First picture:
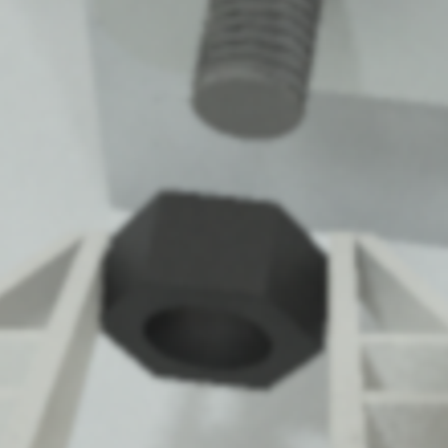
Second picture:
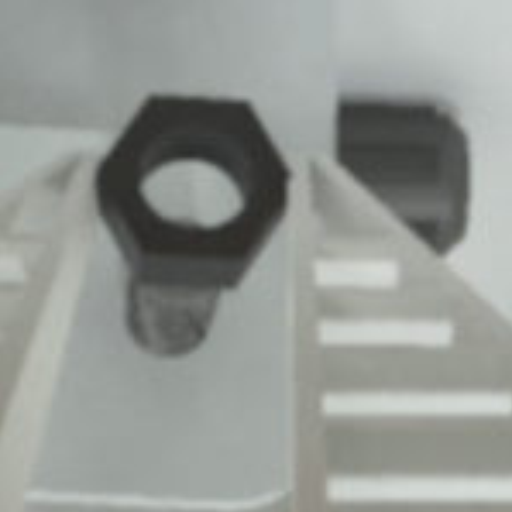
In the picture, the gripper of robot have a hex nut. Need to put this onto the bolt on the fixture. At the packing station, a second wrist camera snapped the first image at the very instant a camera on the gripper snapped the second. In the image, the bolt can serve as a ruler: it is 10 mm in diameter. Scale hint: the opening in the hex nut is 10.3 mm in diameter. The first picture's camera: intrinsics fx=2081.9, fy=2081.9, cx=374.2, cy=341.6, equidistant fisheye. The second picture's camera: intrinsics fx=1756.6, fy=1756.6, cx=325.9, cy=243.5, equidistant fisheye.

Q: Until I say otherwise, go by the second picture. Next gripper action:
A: It's lined up and straight, so slide it straight on.
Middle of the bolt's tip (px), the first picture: [246, 110]
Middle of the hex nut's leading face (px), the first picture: [223, 246]
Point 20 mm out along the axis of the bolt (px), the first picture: [209, 317]
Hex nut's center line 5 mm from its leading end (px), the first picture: [213, 300]
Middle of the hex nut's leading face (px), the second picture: [189, 210]
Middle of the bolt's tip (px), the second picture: [180, 259]
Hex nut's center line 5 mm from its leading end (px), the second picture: [193, 190]
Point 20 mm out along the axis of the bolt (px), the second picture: [195, 183]
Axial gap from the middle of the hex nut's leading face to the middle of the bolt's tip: 13.4 mm
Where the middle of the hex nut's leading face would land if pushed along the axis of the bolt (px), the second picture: [179, 259]
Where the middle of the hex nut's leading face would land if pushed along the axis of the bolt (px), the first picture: [246, 110]
